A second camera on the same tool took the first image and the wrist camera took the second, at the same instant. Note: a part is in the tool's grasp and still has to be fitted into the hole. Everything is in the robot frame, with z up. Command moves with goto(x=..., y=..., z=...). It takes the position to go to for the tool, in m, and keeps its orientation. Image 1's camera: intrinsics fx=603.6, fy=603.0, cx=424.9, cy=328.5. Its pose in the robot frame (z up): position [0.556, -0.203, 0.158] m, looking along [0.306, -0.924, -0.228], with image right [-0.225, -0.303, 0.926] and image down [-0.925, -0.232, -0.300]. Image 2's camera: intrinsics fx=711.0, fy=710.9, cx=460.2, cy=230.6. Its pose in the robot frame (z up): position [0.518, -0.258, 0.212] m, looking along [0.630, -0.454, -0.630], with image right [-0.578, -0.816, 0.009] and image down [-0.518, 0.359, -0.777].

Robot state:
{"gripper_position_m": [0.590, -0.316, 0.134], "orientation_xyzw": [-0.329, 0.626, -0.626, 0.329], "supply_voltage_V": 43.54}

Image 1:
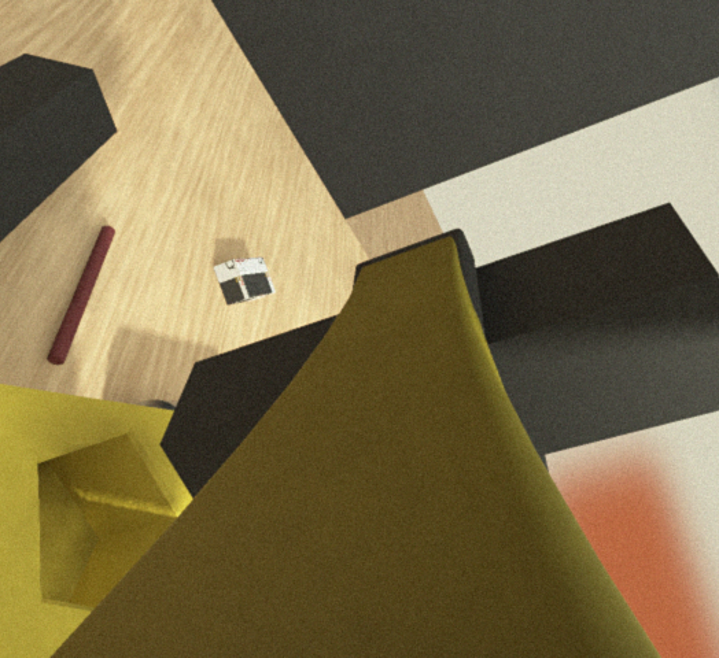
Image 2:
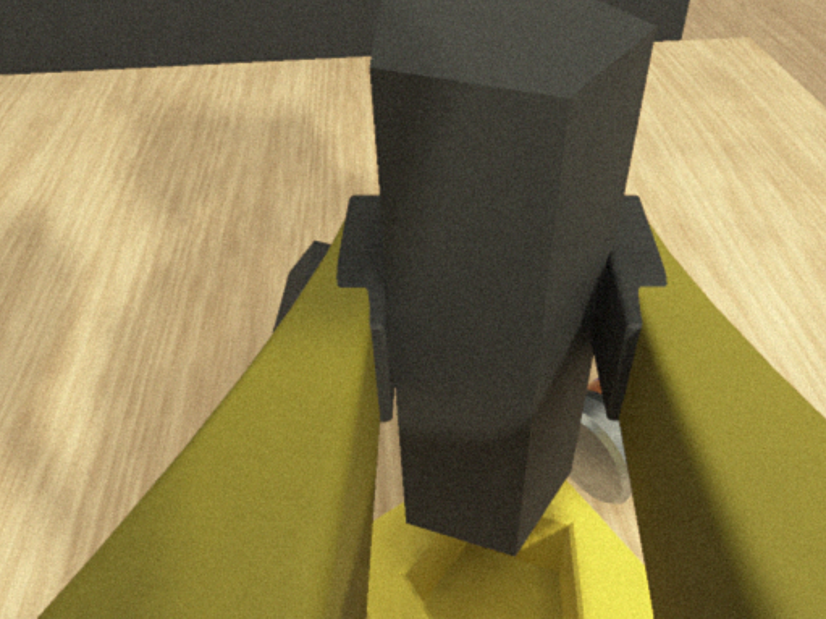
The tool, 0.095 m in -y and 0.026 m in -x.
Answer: goto(x=0.564, y=-0.411, z=0.134)

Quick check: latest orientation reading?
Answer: [-0.329, 0.626, -0.626, 0.329]

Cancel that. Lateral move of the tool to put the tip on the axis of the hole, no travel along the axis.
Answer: goto(x=0.581, y=-0.315, z=0.134)
